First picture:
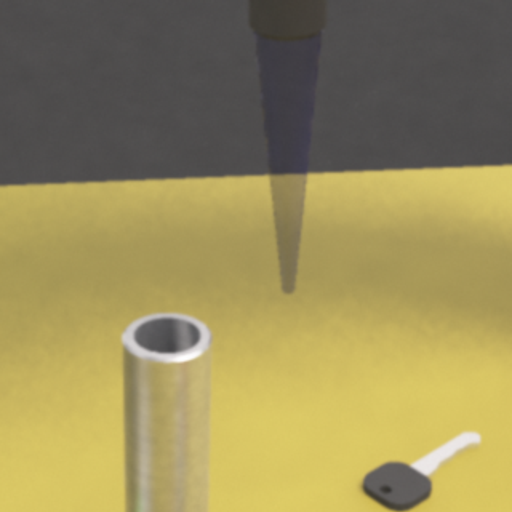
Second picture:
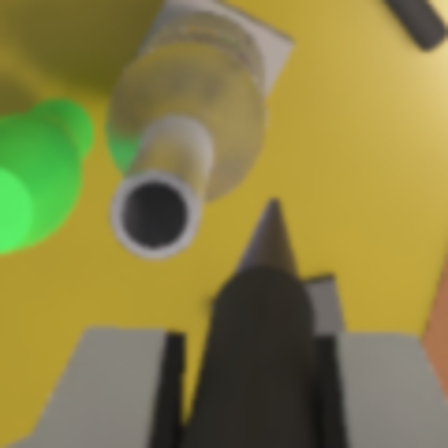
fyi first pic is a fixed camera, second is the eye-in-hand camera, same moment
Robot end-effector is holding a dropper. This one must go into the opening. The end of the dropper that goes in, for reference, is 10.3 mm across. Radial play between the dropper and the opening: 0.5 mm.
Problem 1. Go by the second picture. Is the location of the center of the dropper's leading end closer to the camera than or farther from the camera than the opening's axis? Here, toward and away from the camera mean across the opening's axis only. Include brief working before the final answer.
The second picture: tip at (274, 203), opening at (154, 215)
The first picture: tip at (288, 290), opening at (167, 335)
Let g be the gap along the axis, d the offset away from the second picture's camera, and s the offset to the right in the second picture
s ≈ 18.6 mm
In the second picture it looks -7.4 mm out along the axis: 0.29 g + 0.94 d - 0.17 s = -7.4
In the first picture it looks 7.2 mm out along the axis: 0.85 g - 0.51 d - 0.16 s = 7.2
Solving: g = 7.8 mm, d = -6.9 mm
So: Closer

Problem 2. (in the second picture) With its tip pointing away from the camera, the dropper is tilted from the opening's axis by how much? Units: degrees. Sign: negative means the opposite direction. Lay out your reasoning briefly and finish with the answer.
If it were straight, the dropper would be seen about 15° from end-on
It's seen about 16° from end-on
Its rear end leans 16 - 15 = 1° farther from the camera, so its tip points closer to the camera
So: -1

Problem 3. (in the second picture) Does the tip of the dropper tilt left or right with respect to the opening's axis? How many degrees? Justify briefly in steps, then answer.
Tip at (274, 203)
50 mm back along its center line: (261, 329)
If it were straight, that would be at (280, 328)
The difference has a component of 17.9 px left
At about 9.12 px/mm, that's 17.9 / 9.12 = 2.0 mm
Its rear end leans asin(2.0 / 50) = 2° that way, so its tip points right
So: Right, 2°
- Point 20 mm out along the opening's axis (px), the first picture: (167, 228)
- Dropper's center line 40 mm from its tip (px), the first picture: (287, 62)
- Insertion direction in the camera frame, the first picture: [-0.02, 0.90, 0.45]
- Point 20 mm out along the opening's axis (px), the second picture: (141, 254)
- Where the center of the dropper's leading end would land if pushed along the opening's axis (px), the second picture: (273, 190)
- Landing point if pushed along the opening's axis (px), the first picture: (286, 331)

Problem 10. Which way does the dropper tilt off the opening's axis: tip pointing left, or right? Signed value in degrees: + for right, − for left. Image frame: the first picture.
2

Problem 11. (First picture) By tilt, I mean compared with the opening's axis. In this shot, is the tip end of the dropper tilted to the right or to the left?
It's tilted to the right.

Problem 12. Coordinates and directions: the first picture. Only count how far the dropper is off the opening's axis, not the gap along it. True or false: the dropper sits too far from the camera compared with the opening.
True

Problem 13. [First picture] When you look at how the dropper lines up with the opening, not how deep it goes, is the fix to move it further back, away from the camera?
No
